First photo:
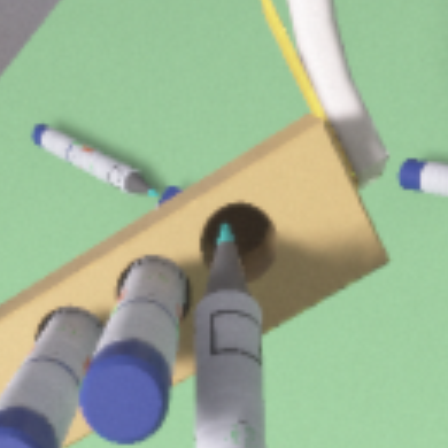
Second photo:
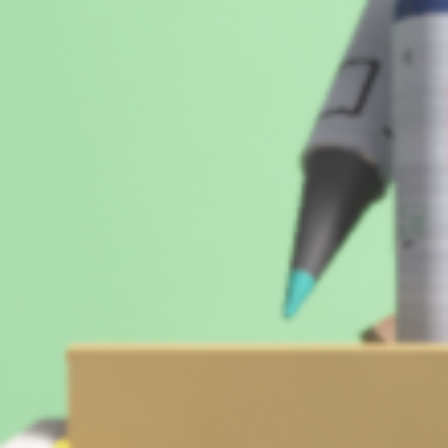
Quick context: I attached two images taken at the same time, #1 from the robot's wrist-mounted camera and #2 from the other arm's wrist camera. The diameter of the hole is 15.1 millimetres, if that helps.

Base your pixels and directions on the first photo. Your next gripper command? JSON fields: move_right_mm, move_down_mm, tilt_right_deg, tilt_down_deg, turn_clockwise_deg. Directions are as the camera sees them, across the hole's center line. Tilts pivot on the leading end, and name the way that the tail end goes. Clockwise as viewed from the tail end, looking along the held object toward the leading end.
{"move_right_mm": 2.6, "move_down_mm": 3.5, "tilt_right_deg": -1, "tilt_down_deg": -35, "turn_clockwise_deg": 0}
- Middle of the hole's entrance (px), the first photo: (239, 244)
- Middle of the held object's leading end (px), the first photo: (226, 226)
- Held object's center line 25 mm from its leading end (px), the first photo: (228, 326)
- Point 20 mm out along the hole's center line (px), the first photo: (241, 259)
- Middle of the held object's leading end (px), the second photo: (286, 317)
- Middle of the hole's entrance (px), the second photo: (287, 345)
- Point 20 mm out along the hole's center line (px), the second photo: (285, 180)
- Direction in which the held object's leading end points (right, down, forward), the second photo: [-0.27, 0.86, -0.43]
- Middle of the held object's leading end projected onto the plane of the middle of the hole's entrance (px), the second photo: (287, 344)
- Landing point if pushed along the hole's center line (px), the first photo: (225, 224)
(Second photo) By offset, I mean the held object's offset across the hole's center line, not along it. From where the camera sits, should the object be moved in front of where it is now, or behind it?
behind
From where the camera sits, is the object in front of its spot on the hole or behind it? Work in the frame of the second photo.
in front
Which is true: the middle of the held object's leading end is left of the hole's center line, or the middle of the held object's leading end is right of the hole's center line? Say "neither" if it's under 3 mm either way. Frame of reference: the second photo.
neither
